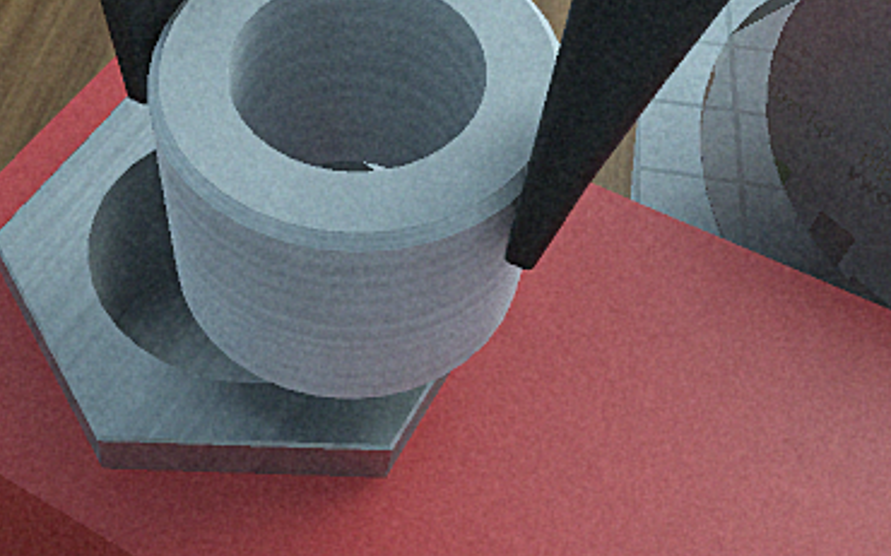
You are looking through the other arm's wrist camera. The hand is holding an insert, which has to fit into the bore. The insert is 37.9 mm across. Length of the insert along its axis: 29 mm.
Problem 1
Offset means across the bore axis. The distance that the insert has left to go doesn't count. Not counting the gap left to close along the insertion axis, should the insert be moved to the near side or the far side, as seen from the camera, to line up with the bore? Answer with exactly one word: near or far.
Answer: far
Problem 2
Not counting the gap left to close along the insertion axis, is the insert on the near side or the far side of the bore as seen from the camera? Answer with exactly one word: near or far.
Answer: near
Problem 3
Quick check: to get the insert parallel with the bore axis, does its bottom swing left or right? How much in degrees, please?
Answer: left, 3°
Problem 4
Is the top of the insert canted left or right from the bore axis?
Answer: left
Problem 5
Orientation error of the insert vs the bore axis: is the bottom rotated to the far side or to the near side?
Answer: far side
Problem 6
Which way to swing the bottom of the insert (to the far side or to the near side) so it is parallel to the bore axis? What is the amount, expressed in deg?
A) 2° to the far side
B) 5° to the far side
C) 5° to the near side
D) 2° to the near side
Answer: C
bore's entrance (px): (251, 243)
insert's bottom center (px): (346, 244)
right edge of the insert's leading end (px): (519, 252)
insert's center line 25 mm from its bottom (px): (354, 95)
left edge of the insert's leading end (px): (177, 237)
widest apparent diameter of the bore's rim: 327 px
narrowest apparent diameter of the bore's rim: 255 px
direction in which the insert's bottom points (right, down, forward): [0.06, 0.51, 0.86]
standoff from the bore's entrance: 8.3 mm
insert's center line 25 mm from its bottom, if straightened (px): (368, 78)
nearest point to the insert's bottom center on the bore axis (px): (252, 198)
